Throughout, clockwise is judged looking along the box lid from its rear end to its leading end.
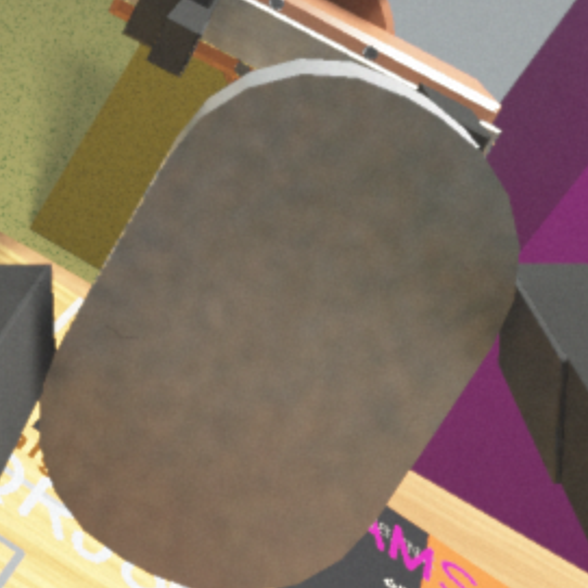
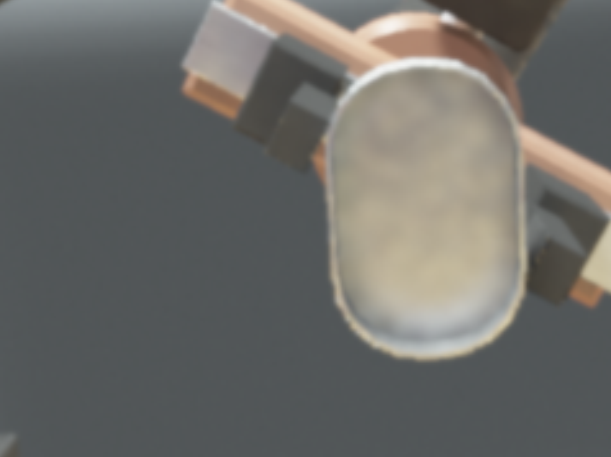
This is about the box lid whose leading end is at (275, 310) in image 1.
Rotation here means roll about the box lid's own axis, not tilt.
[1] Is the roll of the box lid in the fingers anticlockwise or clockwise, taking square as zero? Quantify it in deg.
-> clockwise, 31°
